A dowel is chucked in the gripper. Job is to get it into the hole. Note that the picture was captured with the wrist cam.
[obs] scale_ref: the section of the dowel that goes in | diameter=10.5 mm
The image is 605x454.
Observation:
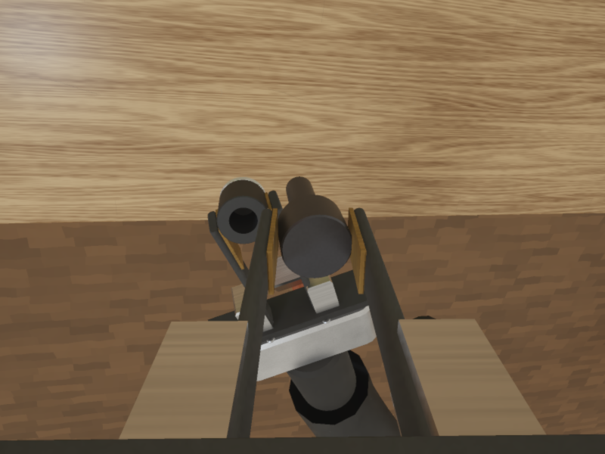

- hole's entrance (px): (243, 220)
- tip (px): (298, 188)
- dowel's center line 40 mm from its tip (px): (314, 237)
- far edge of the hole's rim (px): (246, 233)
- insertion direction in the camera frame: [-0.13, -0.41, 0.90]
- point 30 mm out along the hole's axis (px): (243, 255)
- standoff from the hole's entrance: 1 mm
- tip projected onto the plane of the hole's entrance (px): (298, 188)
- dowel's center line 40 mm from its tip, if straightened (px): (314, 230)
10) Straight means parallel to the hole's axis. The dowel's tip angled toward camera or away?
toward
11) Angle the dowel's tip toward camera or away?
away
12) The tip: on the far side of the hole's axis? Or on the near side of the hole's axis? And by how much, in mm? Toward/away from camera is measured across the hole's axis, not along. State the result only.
near side, 10 mm
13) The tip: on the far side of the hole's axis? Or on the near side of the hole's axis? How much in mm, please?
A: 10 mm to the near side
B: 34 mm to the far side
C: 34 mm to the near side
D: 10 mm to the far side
A
